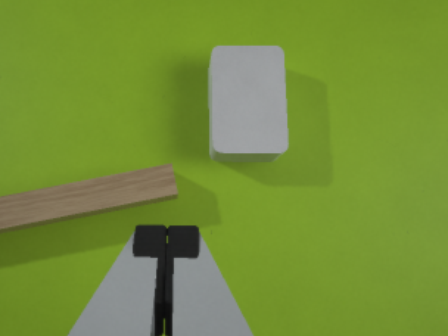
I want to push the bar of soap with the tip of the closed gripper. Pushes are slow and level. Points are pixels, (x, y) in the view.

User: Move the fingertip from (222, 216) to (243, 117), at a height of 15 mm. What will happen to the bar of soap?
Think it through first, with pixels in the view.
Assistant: In the view, it goes mostly up.
The center of mass is at (245, 104).
The push's line passes through the center of mass.
Pushing up, through the center of mass, slides it with almost no turn.
Answer: It slides along with almost no turn.
